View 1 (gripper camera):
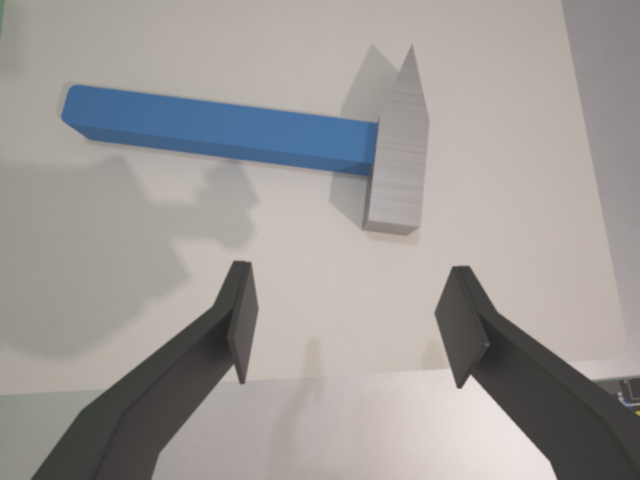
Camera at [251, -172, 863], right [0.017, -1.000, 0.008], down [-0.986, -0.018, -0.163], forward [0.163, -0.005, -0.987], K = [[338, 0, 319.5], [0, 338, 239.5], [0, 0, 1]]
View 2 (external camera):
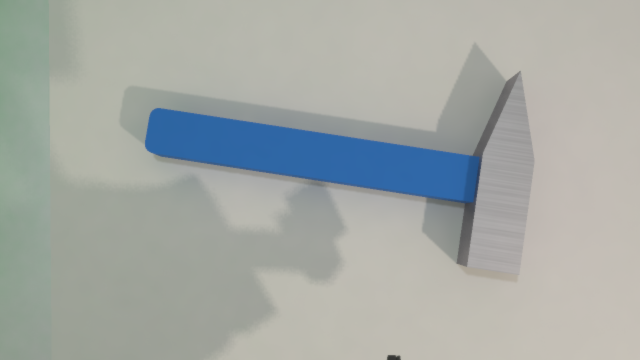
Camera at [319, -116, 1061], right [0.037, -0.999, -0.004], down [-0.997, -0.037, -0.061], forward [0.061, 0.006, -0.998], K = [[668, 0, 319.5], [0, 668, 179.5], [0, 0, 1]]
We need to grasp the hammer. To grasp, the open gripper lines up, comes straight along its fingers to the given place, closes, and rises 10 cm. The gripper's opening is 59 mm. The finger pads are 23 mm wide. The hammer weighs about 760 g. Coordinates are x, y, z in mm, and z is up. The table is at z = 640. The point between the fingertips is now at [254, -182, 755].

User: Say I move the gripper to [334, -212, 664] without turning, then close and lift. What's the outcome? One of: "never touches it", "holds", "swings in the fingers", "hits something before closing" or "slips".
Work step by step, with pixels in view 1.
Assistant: Open fingertips: [337, 161] and [432, 163]
Their height above the table: 24 mm
Way in: clear.
The fingers overlap it by 23 mm from their tips.
Width at the pads: 34 mm
Once gripped, the pads press on it head-on.
Weight: about 760 g
Center of mass: [378, 154]
The pads can hold that.
Answer: holds
